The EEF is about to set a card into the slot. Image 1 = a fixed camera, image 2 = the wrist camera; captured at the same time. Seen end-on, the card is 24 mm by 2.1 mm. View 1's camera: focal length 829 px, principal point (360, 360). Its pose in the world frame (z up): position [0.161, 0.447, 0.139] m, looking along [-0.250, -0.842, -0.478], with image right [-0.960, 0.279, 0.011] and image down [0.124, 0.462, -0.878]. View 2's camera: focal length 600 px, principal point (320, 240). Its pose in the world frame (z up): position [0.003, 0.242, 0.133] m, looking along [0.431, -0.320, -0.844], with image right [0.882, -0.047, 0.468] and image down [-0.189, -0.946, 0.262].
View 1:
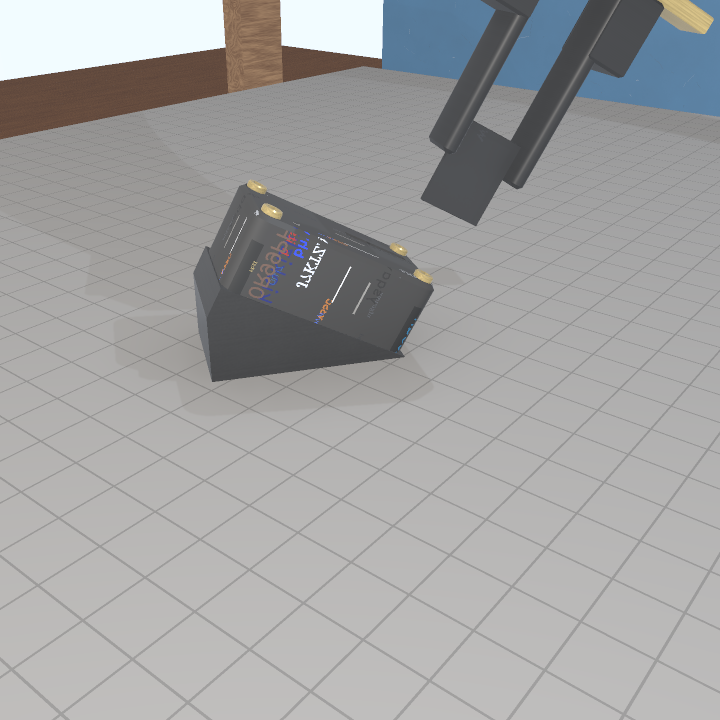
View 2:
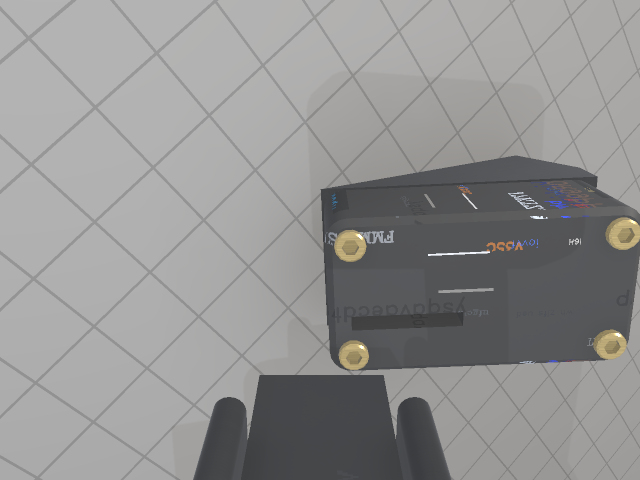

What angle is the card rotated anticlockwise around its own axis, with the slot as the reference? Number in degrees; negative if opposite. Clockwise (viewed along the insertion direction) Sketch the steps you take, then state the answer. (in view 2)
Across its leading end, its midline runs from (259, 379) to (383, 379)
Matched to the slot, that would run from (259, 381) to (383, 376)
So it's rolled about 3° clockwise
Answer: -3

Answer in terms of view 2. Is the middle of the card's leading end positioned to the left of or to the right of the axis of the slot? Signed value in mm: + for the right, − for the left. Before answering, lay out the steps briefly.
Leading end at (321, 379), slot at (407, 321)
Gap along the axis ≈ 21.7 mm
Pushed straight in, it lands at (321, 327)
Its miss has a component of 86.1 px to the left
Scale that way ≈ 4.39 px/mm
Offset = 86.1 / 4.39 = 19.6 mm
Answer: -19.6
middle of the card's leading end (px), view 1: (448, 212)
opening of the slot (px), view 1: (375, 246)
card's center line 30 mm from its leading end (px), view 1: (490, 136)
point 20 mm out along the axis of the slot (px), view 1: (402, 196)
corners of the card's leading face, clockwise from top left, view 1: (420, 198), (473, 224), (476, 226), (421, 200)
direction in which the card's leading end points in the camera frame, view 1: [-0.46, 0.83, 0.30]
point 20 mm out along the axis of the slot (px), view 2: (421, 367)
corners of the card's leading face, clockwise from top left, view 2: (259, 374), (383, 374), (383, 384), (259, 384)
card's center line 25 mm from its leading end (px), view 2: (321, 466)
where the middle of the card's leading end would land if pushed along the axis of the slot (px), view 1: (419, 264)
